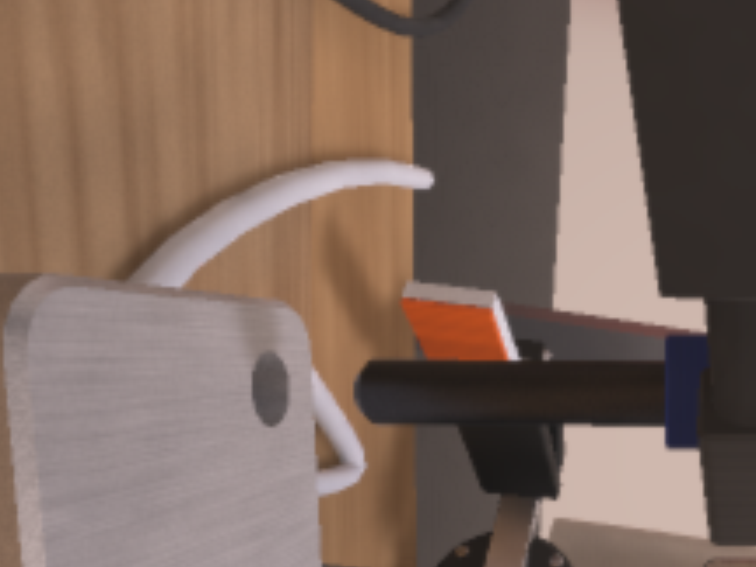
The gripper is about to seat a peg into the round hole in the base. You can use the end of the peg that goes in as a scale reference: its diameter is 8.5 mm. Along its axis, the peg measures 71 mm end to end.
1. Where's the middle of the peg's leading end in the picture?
(363, 391)
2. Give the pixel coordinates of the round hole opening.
(271, 388)
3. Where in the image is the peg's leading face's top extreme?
(363, 370)
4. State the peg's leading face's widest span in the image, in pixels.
42 px
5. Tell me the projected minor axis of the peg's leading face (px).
21 px
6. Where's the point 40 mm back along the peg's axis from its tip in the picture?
(669, 393)
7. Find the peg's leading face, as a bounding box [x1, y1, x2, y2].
[353, 370, 374, 412]
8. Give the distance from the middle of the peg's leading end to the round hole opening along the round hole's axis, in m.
0.0115 m
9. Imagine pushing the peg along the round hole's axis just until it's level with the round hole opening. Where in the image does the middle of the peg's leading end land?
(272, 390)
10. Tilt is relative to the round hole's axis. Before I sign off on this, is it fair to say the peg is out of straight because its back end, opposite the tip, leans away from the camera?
No
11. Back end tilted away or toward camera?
toward
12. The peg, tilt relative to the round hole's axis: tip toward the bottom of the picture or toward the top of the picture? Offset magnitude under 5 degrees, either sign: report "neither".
neither
